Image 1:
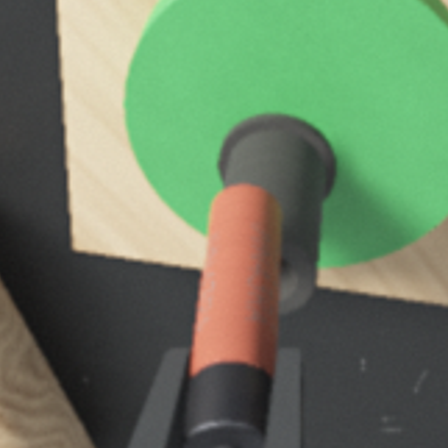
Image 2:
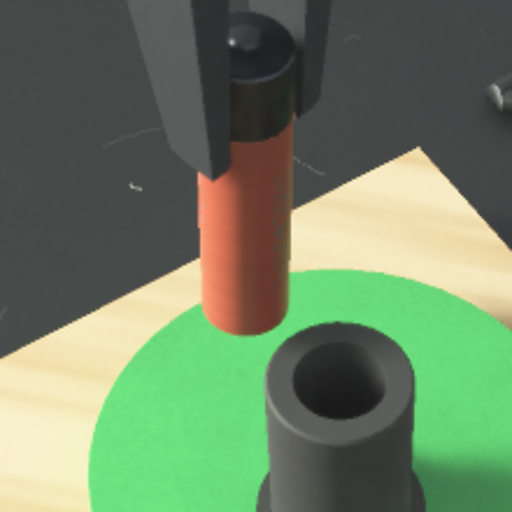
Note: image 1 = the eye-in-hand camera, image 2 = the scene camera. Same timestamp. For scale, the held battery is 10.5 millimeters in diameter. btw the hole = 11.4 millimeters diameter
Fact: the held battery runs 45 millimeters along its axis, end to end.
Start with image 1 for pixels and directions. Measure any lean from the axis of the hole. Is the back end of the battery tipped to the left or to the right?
right
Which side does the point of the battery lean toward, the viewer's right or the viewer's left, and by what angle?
The viewer's left, 3°
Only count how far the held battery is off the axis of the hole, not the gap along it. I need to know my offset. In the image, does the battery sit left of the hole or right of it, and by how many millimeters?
Left of it, 3.9 mm
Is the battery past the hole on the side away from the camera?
No
